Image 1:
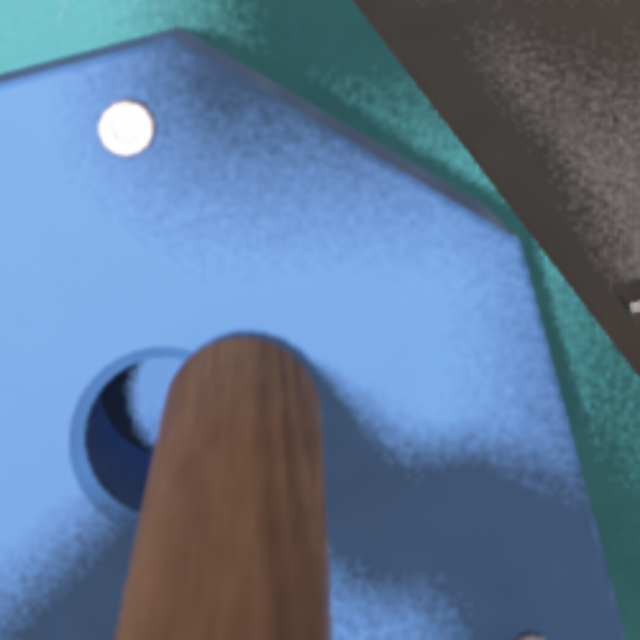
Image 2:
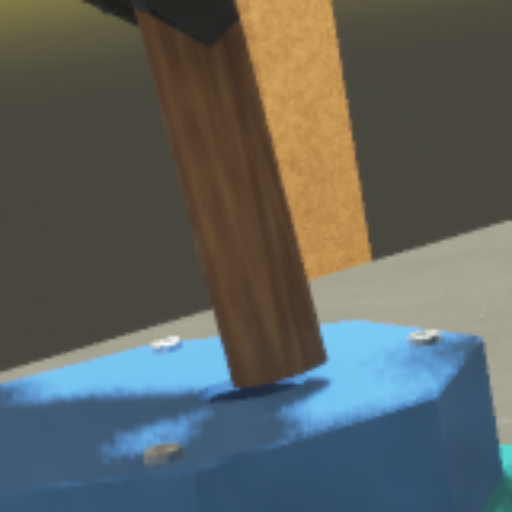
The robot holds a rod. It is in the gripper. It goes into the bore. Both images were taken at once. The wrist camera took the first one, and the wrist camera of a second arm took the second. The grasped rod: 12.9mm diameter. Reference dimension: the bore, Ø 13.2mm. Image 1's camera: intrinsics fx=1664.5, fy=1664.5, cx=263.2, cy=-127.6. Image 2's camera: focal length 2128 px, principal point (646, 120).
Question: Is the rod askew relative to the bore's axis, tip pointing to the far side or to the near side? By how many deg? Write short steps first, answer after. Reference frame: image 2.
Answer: If it were straight, the rod would be seen about 79° from end-on
It's seen about 80° from end-on
Its tail end leans 80 - 79 = 1° to the far side, so its tip points to the near side
Final answer: Near side, 1°
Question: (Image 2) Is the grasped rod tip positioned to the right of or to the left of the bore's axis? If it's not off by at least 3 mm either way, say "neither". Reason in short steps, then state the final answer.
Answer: Tip at (280, 371), bore at (250, 386)
Gap along the axis ≈ 2.4 mm
Pushed straight in, it lands at (283, 389)
Its miss has a component of 31.8 px right
Scale that way ≈ 7.58 px/mm
Offset = 31.8 / 7.58 = 4.2 mm
Final answer: Right
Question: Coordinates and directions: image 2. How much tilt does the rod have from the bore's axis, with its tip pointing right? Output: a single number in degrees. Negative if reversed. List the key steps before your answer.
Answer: Tip at (280, 371)
30 mm back along its center line: (224, 154)
If it were straight, that would be at (244, 150)
The difference has a component of 20.6 px left
At about 7.73 px/mm, that's 20.6 / 7.73 = 2.7 mm
Its tail end leans asin(2.7 / 30) = 5° that way, so its tip points right
Final answer: 5
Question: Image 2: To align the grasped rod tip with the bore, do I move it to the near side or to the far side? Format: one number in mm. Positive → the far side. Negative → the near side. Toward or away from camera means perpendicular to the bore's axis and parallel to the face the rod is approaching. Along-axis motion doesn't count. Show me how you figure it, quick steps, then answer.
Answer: Image 2: tip at (280, 371), bore at (250, 386)
Image 1: tip at (242, 414), bore at (162, 441)
Let g be the gap along the axis, d the offset away from image 2's camera, and s the offset to the right in image 2
s ≈ 4.2 mm
In image 2 it looks 1.2 mm out along the axis: 0.98 g + 0.2 d = 1.2
In image 1 it looks 6.2 mm across the axis (right is positive): -1.0 d + 0.09 s = 6.2
Solving: g = 2.4 mm, d = -5.8 mm
Final answer: 5.8
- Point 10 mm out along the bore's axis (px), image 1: (157, 479)
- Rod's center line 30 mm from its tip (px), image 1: (228, 585)
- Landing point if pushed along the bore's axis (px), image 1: (241, 406)
